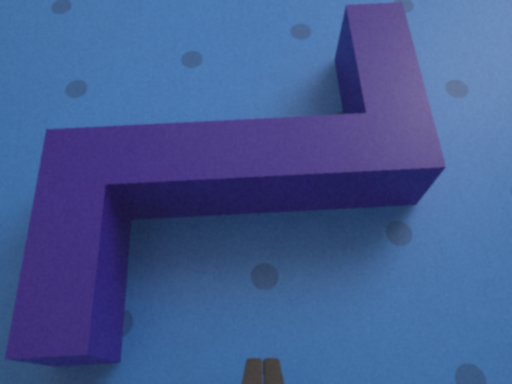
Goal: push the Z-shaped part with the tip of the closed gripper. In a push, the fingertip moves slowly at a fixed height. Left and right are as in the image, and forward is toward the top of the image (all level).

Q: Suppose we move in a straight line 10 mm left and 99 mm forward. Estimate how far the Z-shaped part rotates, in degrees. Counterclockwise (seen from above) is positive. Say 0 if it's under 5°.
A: 0

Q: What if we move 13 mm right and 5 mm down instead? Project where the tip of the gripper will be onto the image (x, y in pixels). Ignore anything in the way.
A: [309, 383]

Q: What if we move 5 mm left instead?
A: [245, 382]

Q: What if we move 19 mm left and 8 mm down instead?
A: [195, 383]
